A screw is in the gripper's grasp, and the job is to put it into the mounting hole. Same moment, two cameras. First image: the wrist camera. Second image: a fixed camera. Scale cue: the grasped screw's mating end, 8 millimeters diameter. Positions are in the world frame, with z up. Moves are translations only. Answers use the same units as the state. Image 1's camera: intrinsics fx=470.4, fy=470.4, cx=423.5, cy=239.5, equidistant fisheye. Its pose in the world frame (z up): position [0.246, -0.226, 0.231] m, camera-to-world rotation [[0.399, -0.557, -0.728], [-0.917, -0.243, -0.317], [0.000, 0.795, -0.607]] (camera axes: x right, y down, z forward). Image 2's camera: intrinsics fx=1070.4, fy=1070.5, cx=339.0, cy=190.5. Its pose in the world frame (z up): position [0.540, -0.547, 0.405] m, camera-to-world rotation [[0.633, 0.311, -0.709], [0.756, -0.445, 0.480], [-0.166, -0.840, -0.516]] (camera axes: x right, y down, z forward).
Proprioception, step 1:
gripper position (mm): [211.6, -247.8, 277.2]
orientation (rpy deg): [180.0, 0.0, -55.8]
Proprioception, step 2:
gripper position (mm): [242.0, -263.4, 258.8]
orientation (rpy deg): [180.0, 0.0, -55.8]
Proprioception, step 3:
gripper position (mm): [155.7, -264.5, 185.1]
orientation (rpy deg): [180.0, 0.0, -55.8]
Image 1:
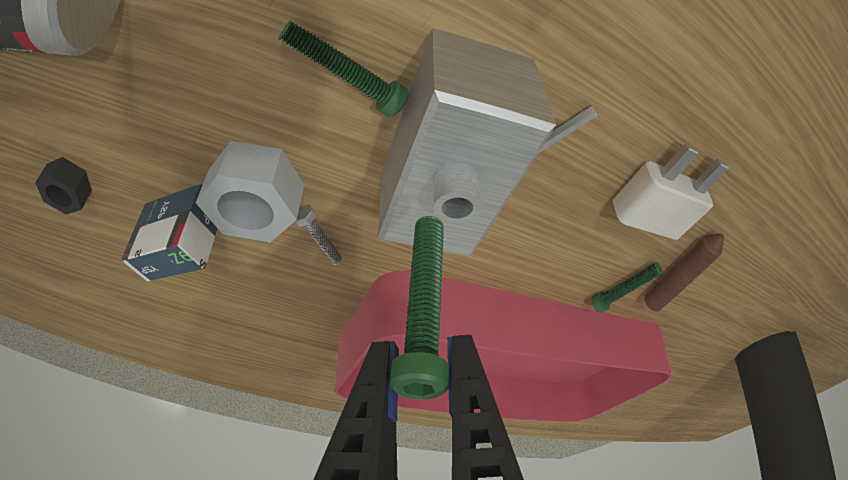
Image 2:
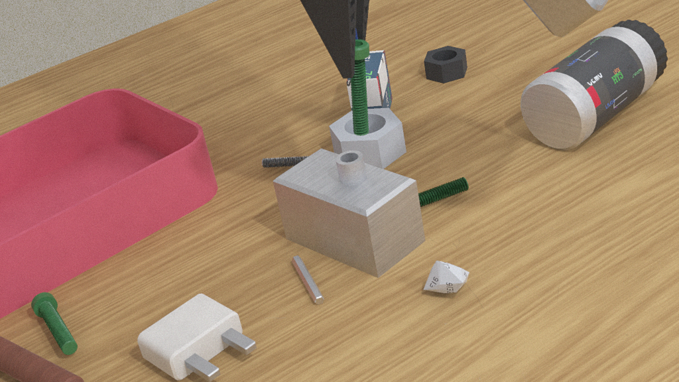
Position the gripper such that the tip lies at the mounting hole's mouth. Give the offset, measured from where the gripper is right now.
[-0.9, -9.5, -10.3]
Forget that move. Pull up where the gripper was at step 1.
[211.6, -247.8, 277.2]
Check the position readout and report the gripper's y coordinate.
-264.5
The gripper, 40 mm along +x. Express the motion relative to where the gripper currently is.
[40.0, 0.0, 0.0]
